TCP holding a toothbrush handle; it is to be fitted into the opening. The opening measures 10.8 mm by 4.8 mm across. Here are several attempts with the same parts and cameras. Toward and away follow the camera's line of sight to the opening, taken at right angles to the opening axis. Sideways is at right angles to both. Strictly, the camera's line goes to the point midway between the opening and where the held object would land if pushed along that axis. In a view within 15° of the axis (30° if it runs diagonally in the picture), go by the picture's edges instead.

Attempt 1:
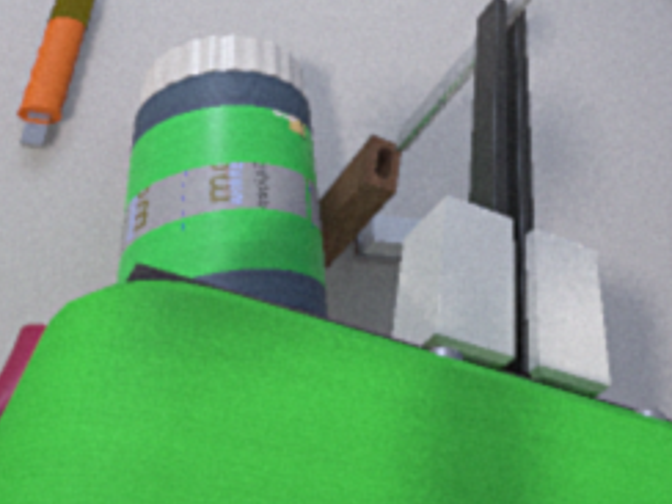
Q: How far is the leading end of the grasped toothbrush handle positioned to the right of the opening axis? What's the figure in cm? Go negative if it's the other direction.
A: 0.0
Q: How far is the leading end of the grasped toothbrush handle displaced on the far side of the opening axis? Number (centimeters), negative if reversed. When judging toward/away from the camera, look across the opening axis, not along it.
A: 0.0
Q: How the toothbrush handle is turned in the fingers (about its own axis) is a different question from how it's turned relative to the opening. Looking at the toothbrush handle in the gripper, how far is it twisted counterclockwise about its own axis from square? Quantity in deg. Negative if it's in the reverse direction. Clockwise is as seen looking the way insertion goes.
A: 0
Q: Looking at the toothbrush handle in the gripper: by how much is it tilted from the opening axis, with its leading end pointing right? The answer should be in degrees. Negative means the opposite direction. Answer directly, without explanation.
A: 0
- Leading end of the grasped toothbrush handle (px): [398, 144]

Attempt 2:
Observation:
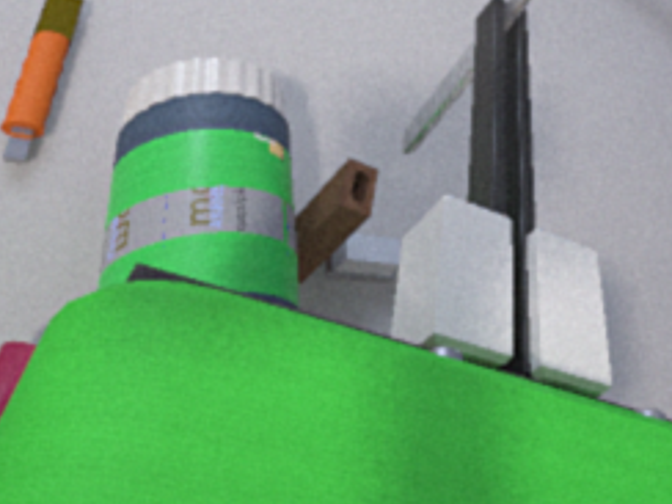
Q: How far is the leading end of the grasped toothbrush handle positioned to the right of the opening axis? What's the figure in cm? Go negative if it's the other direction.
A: 0.1
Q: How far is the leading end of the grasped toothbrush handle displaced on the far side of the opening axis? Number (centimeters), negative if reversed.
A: 0.1
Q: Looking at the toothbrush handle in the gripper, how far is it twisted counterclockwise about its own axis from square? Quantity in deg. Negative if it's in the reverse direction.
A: 9
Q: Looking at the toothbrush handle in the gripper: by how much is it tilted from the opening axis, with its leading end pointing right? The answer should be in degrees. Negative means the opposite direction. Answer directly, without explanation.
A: 4
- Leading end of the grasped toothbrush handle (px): [405, 145]

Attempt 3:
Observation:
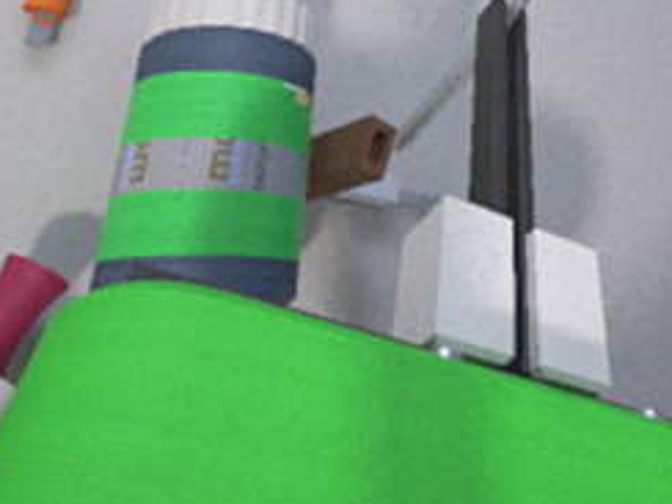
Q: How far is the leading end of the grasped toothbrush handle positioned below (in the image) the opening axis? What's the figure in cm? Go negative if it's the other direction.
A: 0.1
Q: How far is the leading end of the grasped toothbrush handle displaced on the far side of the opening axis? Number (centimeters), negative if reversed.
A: -0.1
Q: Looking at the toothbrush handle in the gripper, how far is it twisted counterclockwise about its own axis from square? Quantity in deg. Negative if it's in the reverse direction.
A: -4
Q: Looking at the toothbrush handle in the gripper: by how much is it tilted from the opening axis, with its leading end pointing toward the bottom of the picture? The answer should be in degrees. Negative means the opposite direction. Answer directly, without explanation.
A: 21
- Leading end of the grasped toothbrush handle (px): [398, 144]

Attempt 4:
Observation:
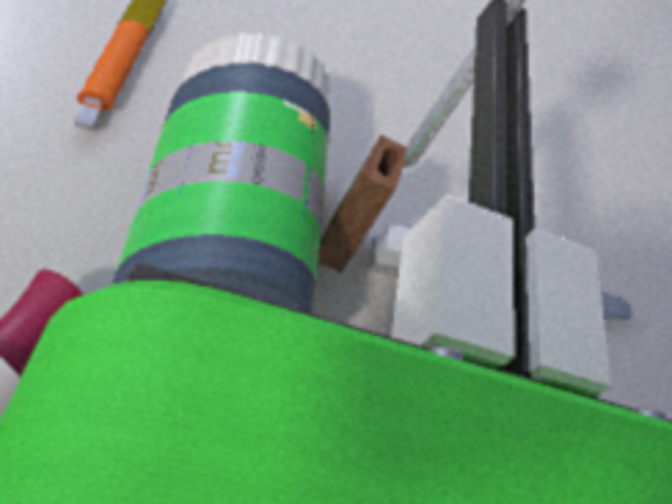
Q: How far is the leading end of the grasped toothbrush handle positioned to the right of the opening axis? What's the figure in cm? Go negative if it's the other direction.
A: 0.5
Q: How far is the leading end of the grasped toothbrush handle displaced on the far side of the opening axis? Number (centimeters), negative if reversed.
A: -0.6
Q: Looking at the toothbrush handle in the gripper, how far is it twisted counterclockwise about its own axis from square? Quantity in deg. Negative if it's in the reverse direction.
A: 0
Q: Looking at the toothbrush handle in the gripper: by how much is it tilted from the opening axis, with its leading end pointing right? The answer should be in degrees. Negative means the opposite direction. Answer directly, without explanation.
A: -1
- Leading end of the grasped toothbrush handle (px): [407, 159]

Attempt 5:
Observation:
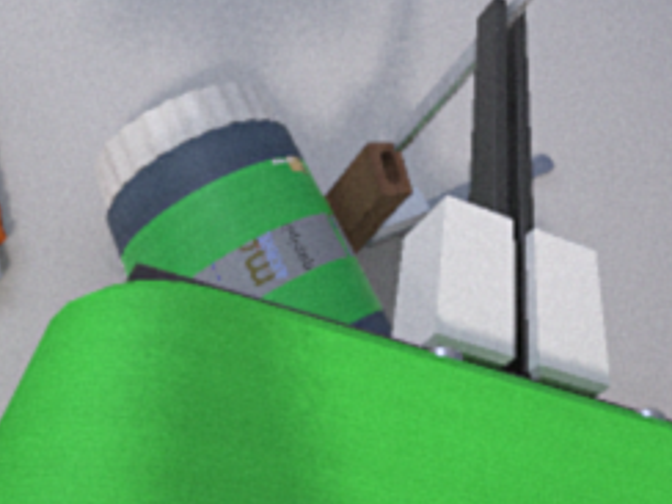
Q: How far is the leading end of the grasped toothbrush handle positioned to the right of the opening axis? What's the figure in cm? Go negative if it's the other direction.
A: -0.3
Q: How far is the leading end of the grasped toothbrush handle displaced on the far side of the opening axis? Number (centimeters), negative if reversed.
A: 0.2
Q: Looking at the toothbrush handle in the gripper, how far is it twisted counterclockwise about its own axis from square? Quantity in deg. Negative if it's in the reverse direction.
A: 0
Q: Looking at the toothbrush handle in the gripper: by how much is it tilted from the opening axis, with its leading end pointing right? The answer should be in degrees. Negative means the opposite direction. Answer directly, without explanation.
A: -1
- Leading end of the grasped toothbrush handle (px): [397, 144]

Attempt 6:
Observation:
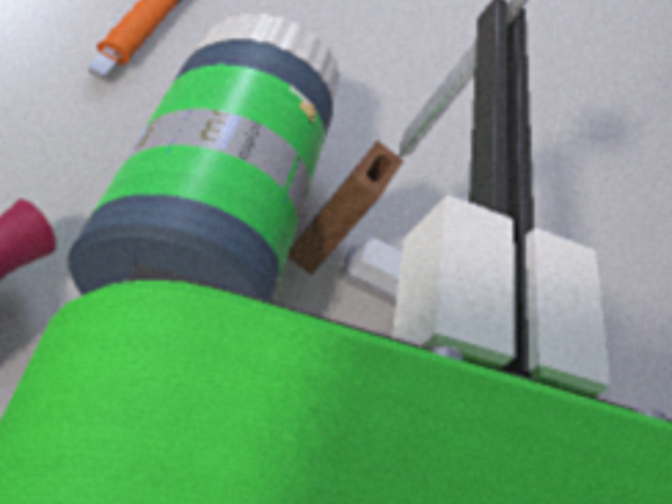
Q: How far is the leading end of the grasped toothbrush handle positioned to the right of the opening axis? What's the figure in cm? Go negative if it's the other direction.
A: 0.2
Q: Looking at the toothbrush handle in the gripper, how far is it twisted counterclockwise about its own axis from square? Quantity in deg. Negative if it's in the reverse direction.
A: 0
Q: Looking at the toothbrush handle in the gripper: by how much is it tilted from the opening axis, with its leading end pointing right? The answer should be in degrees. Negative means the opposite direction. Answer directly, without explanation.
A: 2
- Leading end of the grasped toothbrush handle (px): [402, 149]

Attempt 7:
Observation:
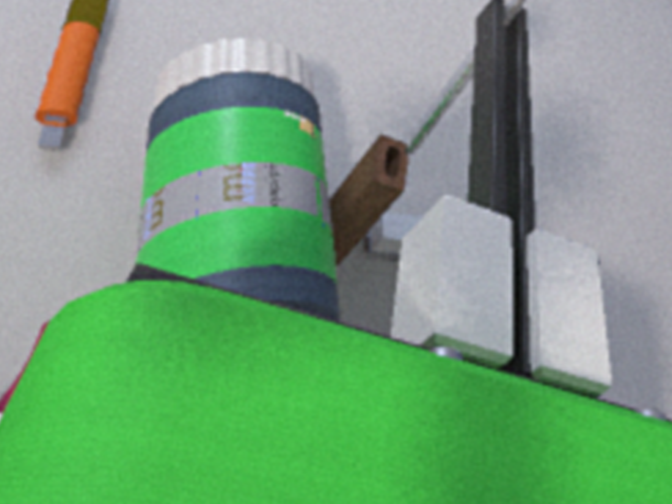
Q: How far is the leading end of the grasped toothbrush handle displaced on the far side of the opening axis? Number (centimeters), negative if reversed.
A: -0.2
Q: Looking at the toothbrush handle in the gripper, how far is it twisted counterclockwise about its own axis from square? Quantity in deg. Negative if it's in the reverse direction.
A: -9
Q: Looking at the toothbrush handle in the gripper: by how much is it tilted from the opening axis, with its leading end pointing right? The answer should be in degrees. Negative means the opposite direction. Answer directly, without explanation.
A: 2
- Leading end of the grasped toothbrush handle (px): [409, 147]

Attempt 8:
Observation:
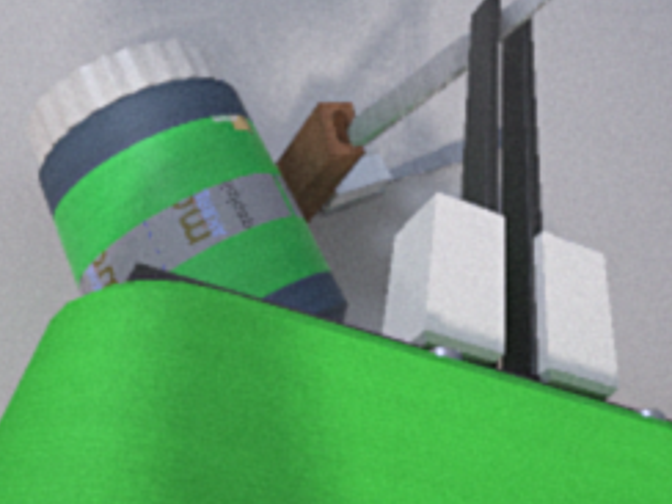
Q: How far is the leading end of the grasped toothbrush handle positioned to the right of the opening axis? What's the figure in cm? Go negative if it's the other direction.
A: 0.4
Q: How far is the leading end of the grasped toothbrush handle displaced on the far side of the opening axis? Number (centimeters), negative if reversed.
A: -0.3
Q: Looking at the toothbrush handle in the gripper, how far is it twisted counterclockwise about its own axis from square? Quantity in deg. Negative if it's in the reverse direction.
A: 29
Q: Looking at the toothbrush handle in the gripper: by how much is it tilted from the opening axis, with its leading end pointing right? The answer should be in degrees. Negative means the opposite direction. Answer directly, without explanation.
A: -13
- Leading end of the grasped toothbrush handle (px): [351, 137]
